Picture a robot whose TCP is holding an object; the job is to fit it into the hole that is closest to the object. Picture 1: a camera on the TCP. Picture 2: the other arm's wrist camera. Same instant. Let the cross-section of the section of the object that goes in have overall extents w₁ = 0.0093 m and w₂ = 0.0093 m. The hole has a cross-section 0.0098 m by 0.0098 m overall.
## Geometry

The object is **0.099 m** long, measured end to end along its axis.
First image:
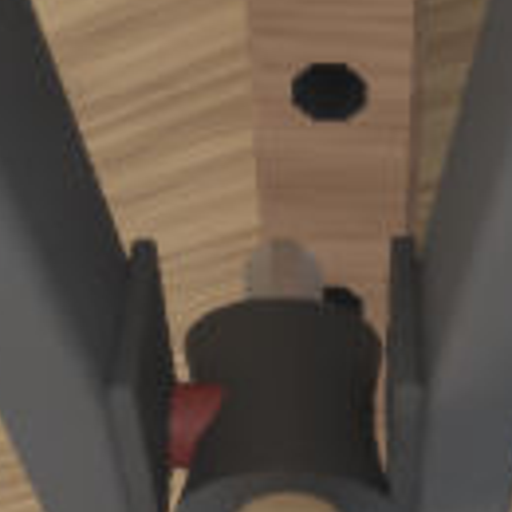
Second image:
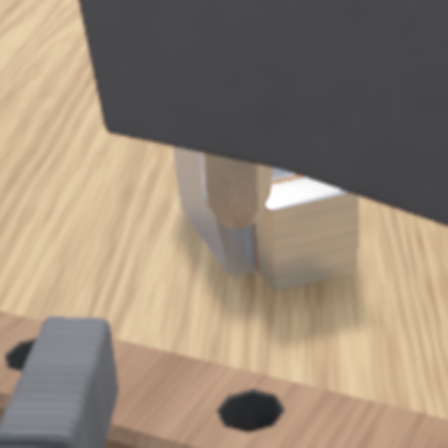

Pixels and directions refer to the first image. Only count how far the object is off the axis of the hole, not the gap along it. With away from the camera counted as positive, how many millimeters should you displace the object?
-1.8 mm
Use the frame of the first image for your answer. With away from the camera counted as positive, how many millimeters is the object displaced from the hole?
1.8 mm
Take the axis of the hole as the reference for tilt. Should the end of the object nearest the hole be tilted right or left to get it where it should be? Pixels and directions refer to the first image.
right
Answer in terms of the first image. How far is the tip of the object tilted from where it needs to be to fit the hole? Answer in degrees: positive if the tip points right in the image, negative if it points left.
-5°
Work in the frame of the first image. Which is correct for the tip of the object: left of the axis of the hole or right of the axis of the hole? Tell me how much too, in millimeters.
left, 3.5 mm
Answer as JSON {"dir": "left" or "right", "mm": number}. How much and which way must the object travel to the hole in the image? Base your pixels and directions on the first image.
{"dir": "right", "mm": 3.5}
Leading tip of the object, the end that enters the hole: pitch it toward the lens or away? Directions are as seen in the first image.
Toward the lens
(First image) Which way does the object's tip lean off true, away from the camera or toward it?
Away
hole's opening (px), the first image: [329, 92]
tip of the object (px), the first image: [281, 255]
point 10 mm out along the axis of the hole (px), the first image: [324, 134]
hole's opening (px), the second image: [250, 410]
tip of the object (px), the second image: [237, 217]
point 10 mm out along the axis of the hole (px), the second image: [246, 362]
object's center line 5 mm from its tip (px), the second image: [236, 187]
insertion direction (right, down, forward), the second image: [0.04, 0.79, 0.61]
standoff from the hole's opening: 33.4 mm
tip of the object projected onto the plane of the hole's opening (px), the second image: [253, 395]
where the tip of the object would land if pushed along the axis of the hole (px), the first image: [303, 99]
